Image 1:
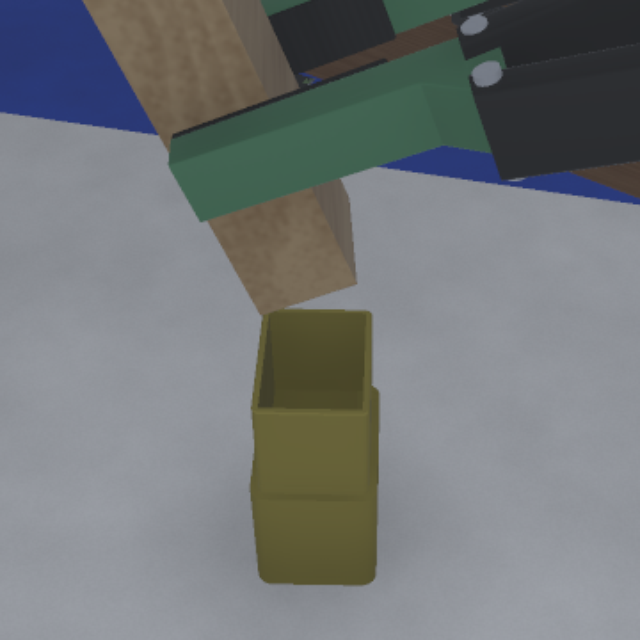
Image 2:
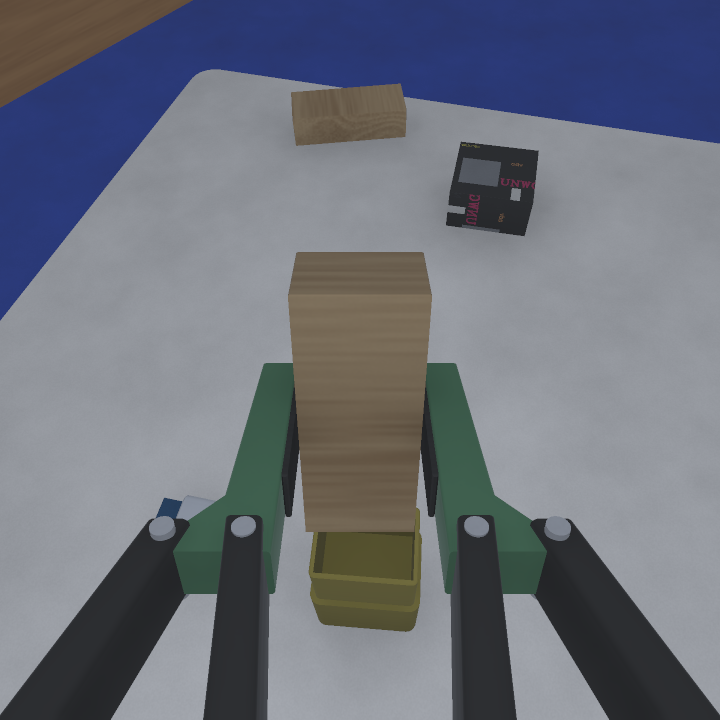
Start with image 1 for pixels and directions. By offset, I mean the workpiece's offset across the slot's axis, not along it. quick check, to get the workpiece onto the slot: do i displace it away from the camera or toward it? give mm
away from the camera, 1.1 mm
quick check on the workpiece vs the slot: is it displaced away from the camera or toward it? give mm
toward the camera, 1.1 mm
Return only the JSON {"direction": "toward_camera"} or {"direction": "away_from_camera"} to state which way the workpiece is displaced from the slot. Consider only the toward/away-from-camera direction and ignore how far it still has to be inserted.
{"direction": "toward_camera"}
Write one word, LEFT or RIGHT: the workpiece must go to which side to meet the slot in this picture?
RIGHT
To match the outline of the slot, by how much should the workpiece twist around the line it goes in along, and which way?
Clockwise, 5.1°.
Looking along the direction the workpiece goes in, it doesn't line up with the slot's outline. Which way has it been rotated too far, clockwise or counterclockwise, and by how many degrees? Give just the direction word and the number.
counterclockwise 5.1
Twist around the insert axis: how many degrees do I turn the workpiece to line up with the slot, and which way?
5.1°, clockwise
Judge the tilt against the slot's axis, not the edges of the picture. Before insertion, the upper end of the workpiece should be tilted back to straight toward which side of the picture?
Right
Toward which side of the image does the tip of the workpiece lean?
Right
